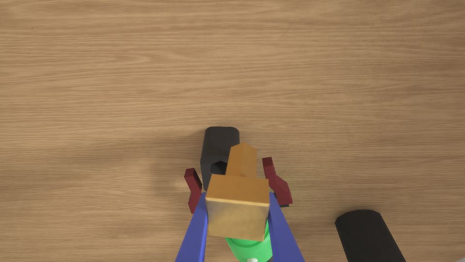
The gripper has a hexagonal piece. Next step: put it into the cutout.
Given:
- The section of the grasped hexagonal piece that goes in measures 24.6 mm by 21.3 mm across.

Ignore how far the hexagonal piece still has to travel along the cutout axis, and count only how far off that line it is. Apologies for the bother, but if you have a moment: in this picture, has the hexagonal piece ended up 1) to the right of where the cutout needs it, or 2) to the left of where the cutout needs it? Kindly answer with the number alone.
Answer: 1
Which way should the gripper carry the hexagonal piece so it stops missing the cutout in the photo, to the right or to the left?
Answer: It should carry it to the left.
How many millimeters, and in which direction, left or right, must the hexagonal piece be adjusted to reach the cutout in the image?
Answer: 20.4 mm, left
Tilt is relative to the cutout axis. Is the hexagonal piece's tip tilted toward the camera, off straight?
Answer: No.
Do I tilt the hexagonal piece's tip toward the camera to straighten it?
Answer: Yes.
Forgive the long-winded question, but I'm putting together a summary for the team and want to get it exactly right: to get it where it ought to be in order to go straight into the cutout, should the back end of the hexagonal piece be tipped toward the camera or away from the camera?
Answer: Away
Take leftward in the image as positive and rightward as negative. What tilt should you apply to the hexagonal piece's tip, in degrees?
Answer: 6°
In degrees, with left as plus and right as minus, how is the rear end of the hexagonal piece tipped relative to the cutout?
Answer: +6°
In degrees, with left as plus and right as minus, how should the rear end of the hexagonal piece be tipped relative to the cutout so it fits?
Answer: -6°
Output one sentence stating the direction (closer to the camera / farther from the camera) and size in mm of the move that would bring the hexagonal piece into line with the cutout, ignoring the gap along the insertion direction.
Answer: Move it 33.1 mm farther from the camera.
